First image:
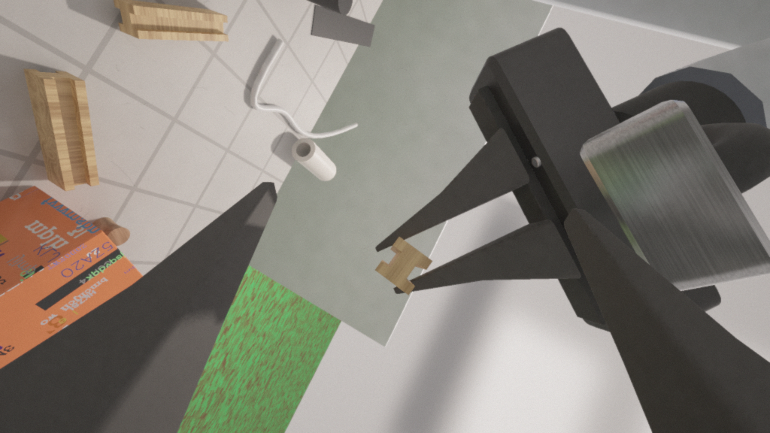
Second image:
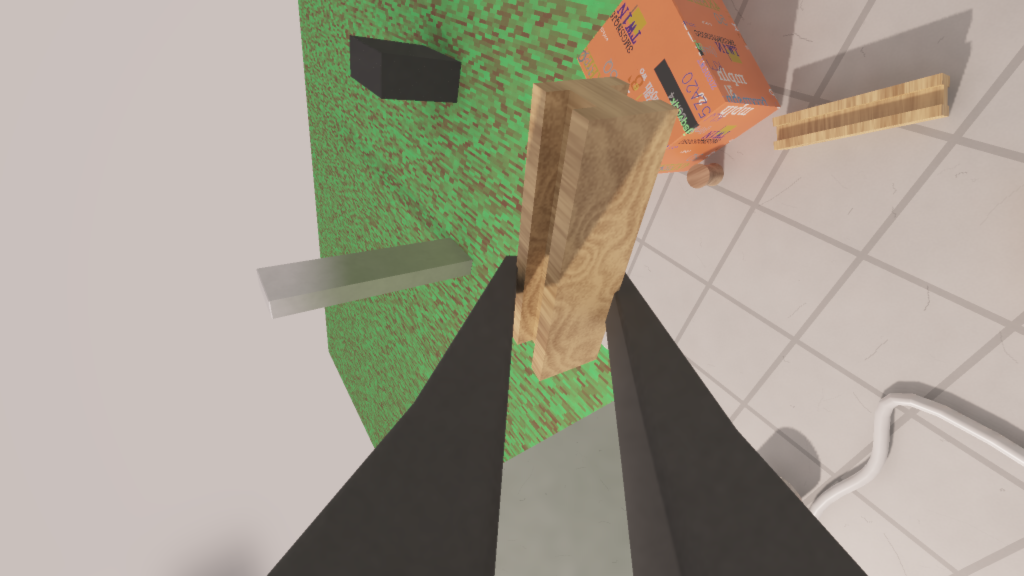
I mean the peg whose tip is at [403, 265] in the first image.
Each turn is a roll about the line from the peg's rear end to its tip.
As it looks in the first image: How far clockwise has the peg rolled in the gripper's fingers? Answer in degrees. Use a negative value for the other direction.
-29

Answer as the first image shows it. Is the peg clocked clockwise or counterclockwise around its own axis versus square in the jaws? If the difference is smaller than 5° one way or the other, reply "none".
Counterclockwise

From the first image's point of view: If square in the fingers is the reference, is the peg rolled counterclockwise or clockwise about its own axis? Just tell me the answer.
Counterclockwise
